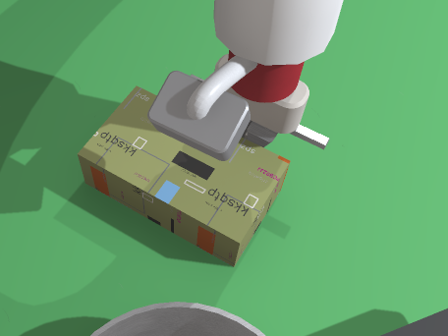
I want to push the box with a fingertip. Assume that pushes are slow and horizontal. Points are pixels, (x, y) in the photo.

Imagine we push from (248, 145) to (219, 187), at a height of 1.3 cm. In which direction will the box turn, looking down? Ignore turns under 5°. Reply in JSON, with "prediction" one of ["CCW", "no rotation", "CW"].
{"prediction": "CW"}
